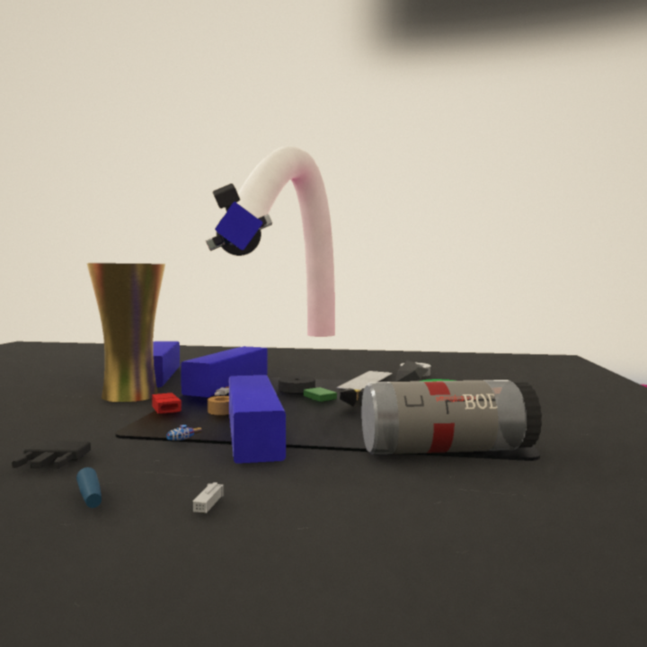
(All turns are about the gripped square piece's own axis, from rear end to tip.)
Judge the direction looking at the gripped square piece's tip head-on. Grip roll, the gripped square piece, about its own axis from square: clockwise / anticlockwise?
anticlockwise

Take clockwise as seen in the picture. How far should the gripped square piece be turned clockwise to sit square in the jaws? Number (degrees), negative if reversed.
+30

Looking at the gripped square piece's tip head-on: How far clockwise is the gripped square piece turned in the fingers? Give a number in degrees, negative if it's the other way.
-30

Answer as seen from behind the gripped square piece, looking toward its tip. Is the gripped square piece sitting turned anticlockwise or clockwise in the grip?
clockwise

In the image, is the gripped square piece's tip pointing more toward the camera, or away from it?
toward
